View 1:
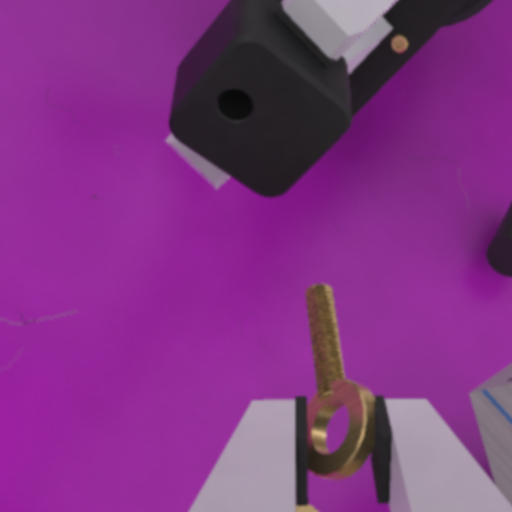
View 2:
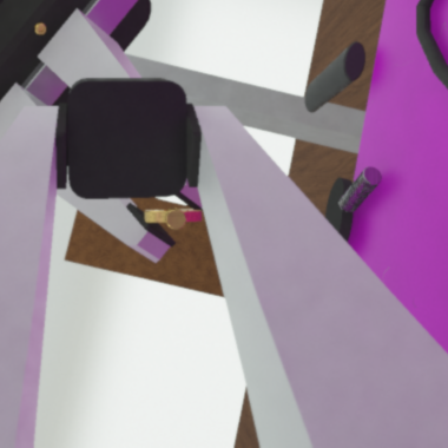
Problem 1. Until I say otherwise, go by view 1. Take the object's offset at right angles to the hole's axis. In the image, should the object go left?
Yes
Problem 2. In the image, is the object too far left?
No
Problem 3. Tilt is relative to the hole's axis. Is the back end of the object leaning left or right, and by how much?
Right, 5°
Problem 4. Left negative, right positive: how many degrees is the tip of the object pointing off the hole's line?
-5°
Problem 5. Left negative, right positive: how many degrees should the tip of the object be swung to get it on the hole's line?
5°
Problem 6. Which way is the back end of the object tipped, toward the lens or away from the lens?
Away from the lens
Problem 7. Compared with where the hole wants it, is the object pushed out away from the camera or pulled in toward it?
Pushed out
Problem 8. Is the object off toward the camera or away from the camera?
away from the camera
